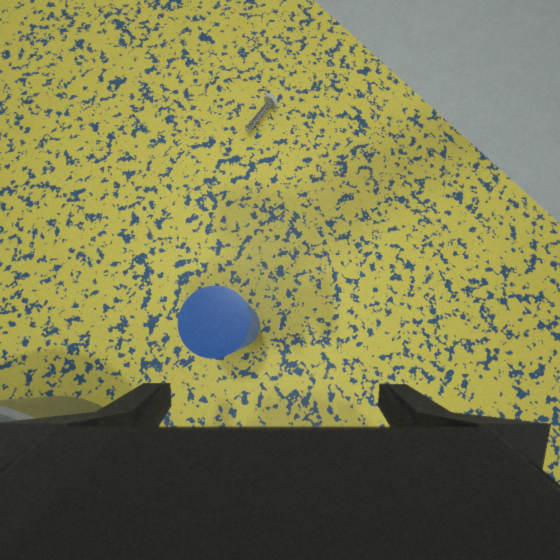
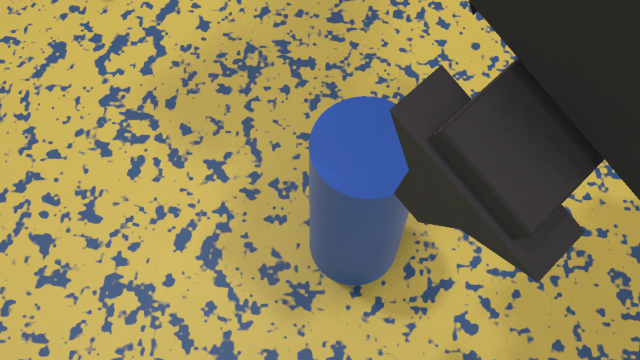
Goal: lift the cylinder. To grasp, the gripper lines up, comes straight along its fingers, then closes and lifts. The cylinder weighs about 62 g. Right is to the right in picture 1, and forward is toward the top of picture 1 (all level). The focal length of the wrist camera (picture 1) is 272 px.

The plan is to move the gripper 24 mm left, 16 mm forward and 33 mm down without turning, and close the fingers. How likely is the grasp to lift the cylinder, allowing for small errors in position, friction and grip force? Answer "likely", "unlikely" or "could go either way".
could go either way

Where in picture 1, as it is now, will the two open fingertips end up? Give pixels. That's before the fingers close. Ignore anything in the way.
(149, 344) and (300, 345)

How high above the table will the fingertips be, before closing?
70 mm
